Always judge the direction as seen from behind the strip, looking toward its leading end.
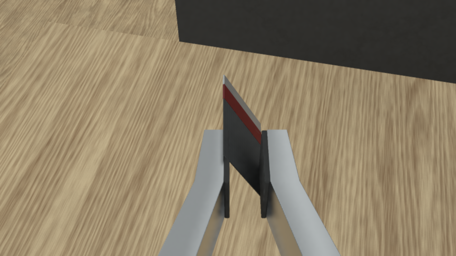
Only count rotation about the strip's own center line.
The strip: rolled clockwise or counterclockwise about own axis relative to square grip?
counterclockwise
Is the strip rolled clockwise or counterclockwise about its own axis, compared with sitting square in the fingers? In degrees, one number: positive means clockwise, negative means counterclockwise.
-28
